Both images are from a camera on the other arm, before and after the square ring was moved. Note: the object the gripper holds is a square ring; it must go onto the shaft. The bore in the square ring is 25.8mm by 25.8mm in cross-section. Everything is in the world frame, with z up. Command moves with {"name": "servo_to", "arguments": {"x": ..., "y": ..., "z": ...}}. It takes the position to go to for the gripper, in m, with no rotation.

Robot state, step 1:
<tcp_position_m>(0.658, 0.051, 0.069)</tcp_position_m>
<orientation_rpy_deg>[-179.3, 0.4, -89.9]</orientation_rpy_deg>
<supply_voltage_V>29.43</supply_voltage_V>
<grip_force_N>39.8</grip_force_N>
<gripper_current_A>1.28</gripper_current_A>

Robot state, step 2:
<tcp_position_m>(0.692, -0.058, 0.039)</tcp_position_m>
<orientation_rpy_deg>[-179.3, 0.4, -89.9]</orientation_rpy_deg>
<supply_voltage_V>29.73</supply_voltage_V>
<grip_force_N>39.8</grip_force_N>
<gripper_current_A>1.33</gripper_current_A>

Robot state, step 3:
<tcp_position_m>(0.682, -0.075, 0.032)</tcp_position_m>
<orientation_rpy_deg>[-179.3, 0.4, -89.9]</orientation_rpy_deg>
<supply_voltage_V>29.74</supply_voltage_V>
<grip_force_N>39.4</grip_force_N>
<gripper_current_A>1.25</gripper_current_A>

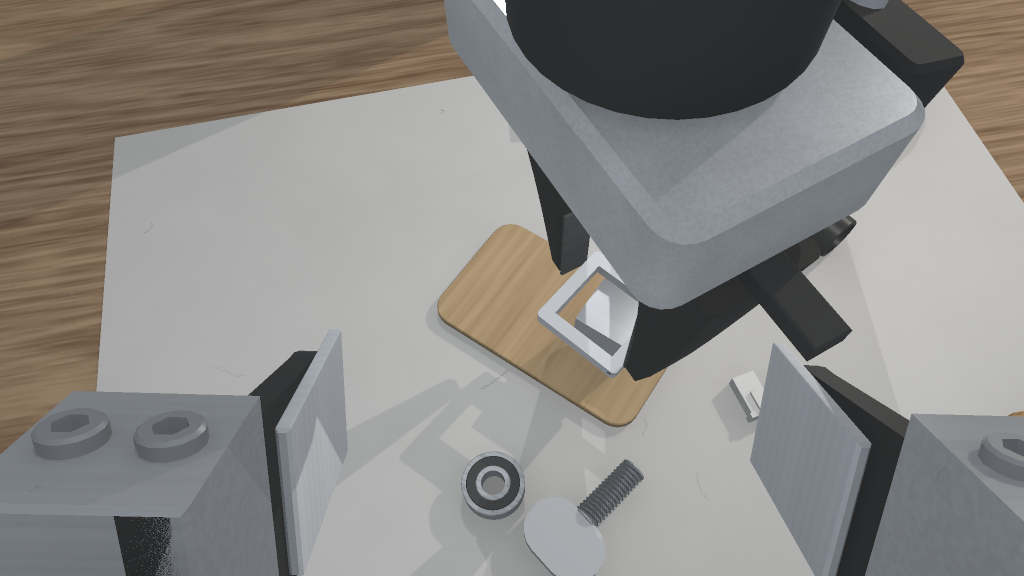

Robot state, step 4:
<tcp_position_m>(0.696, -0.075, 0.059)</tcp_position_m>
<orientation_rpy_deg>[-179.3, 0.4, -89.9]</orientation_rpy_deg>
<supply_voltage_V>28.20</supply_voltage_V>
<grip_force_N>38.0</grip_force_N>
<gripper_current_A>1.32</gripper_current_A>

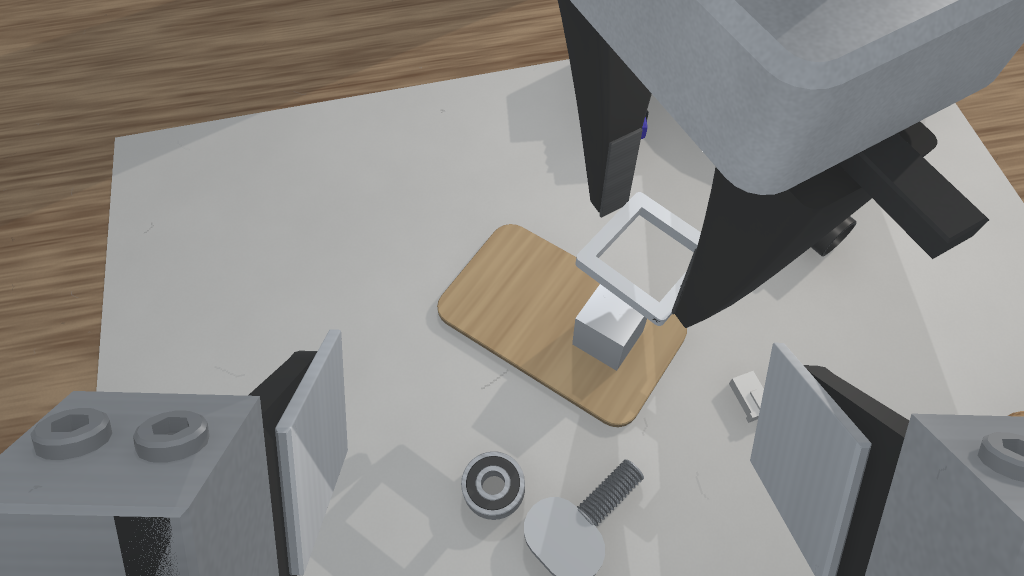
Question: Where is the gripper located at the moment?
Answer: (0.696, -0.075, 0.059)
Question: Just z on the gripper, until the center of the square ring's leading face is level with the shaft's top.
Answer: {"name": "servo_to", "arguments": {"x": 0.696, "y": -0.075, "z": 0.030}}
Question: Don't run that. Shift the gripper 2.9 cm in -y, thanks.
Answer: {"name": "servo_to", "arguments": {"x": 0.696, "y": -0.104, "z": 0.059}}
